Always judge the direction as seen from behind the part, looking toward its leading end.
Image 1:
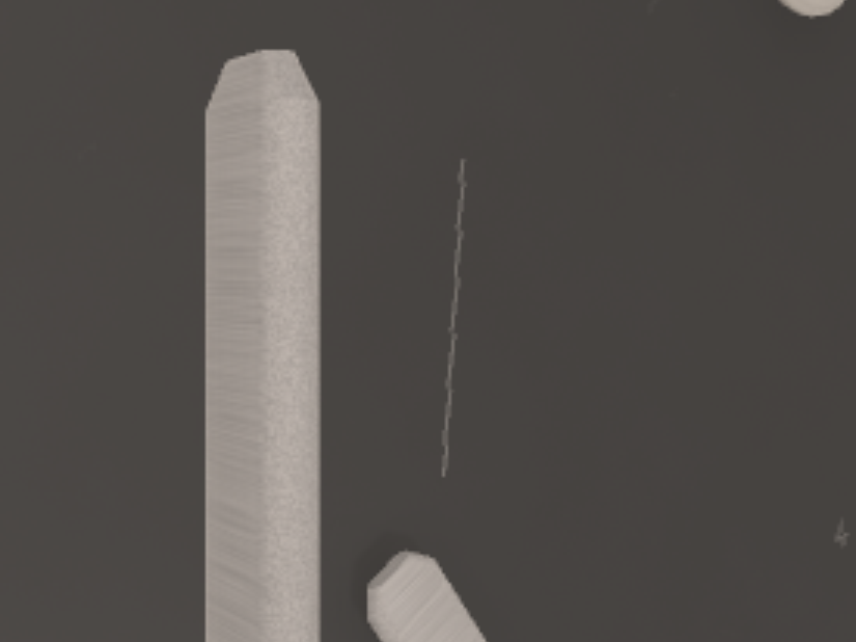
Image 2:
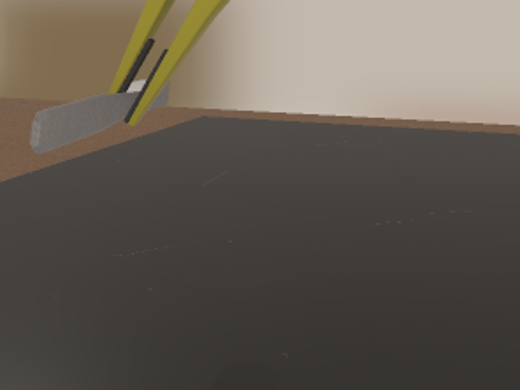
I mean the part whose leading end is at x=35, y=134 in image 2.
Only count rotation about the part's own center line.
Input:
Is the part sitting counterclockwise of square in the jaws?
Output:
No
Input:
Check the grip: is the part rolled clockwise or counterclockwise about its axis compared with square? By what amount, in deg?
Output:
Clockwise, 24°
